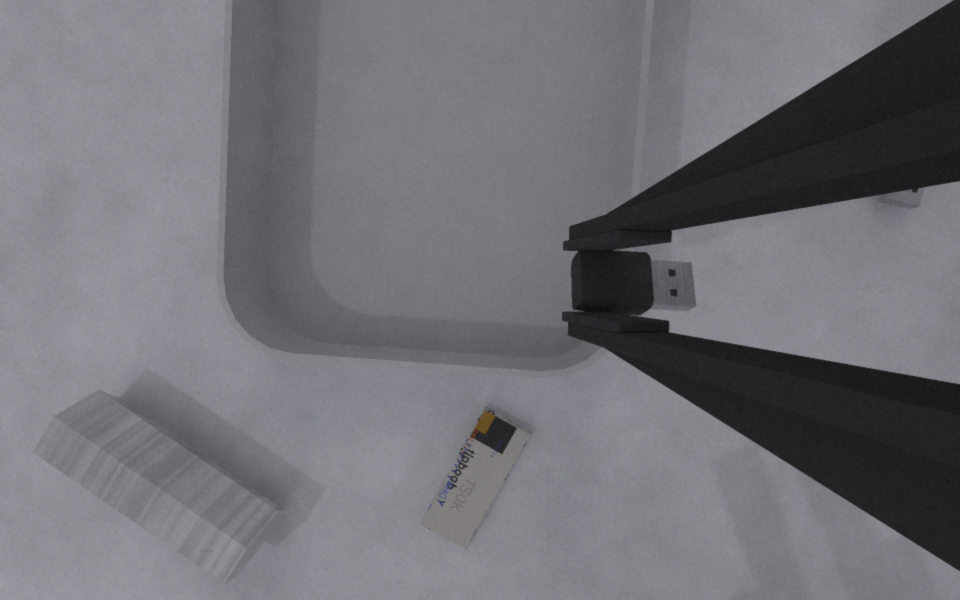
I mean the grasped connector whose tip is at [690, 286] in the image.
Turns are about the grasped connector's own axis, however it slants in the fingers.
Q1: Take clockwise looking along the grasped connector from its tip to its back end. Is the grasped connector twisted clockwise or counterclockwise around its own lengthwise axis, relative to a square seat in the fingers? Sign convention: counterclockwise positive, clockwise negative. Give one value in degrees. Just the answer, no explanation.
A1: -19
